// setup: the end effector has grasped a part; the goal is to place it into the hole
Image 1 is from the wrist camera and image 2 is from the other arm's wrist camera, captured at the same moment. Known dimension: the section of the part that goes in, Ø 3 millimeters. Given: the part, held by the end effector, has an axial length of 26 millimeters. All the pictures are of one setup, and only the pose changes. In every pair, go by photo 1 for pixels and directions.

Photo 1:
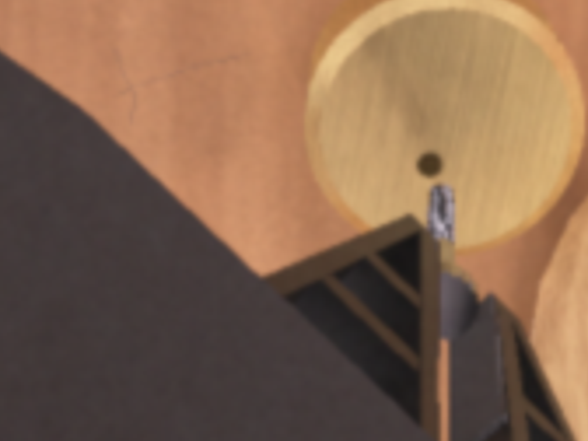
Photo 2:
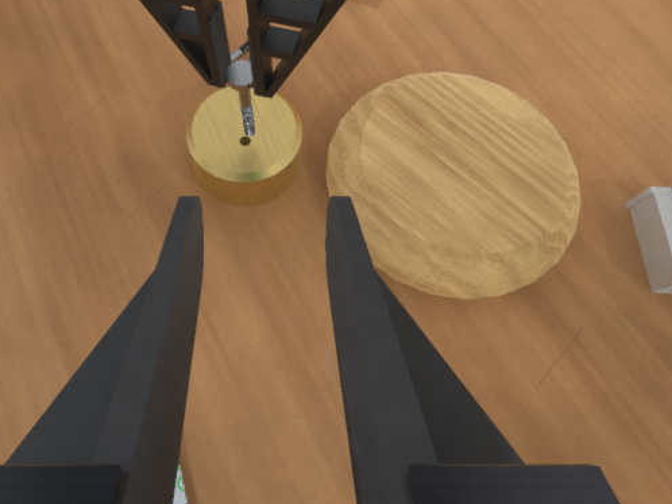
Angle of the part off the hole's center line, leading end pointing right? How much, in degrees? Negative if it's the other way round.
4

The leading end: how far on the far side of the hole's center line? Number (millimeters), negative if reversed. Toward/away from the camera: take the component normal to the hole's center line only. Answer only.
2
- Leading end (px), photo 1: (441, 194)

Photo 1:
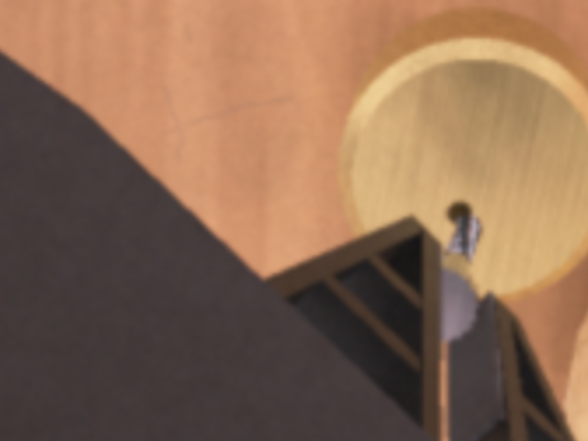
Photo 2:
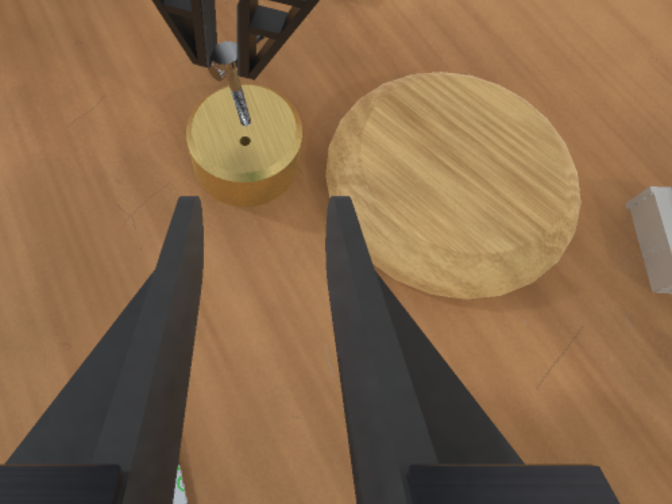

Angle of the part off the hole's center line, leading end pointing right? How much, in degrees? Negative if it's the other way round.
6

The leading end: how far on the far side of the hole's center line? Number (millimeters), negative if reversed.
-1
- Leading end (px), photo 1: (469, 227)

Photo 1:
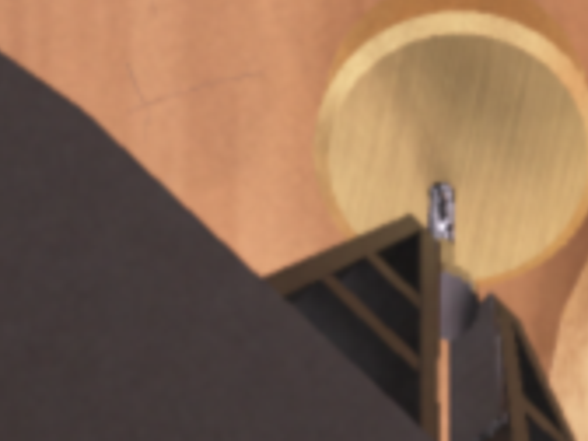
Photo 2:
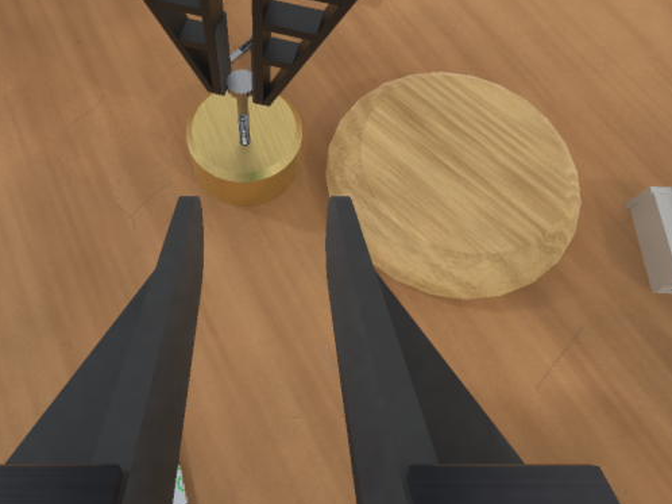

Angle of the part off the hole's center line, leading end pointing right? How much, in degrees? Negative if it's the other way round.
0

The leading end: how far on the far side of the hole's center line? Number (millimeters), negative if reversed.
0
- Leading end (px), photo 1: (441, 194)

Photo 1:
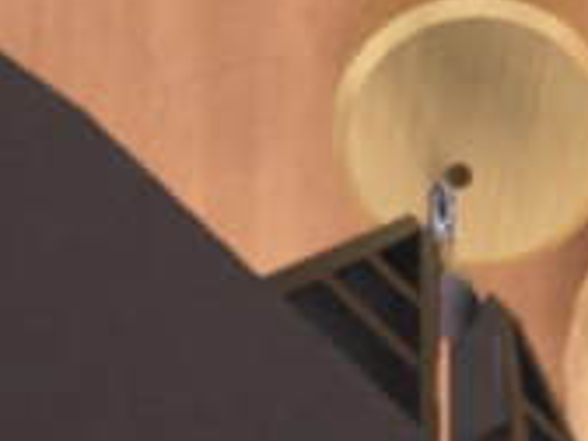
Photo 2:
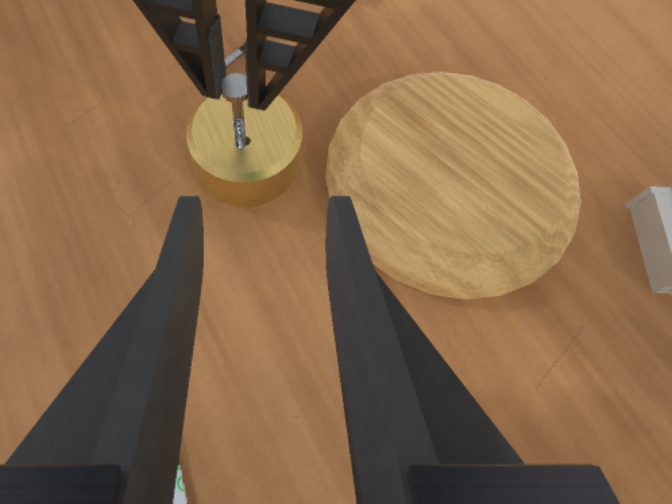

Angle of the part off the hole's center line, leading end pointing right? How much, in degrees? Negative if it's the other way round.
0

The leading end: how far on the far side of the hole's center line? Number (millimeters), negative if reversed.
1
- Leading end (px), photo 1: (441, 194)

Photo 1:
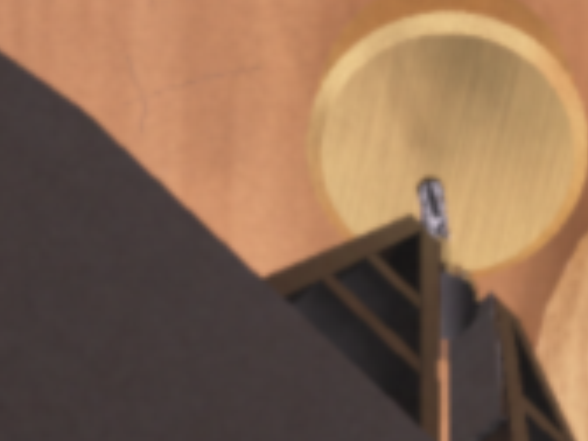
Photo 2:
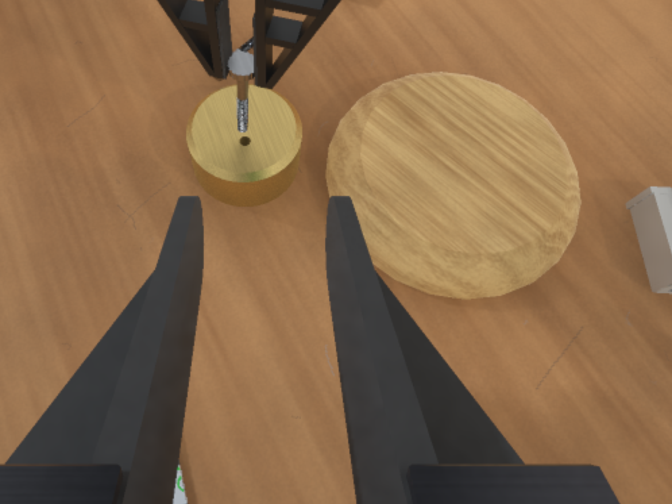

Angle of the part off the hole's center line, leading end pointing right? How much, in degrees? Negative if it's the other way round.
-3

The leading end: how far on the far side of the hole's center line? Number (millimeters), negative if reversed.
-1
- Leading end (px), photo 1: (431, 193)

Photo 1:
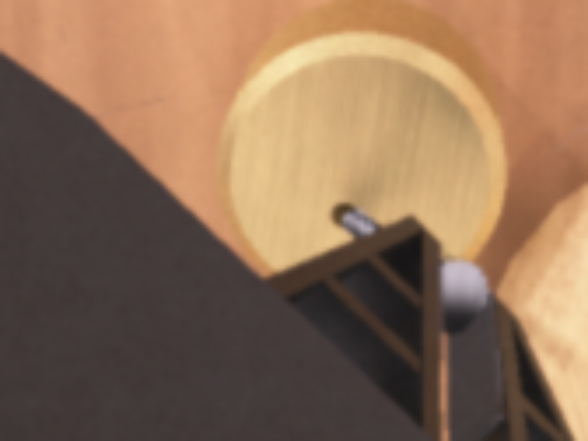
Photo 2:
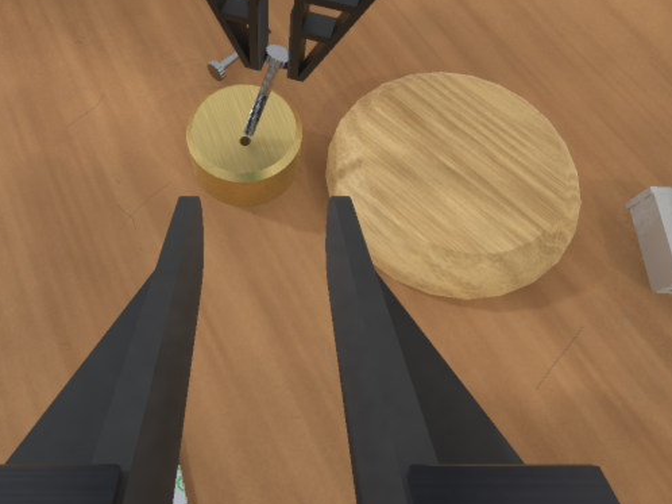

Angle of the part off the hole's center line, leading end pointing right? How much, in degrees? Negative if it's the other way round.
-23

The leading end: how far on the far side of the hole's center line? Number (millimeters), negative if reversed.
-1
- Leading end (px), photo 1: (354, 221)
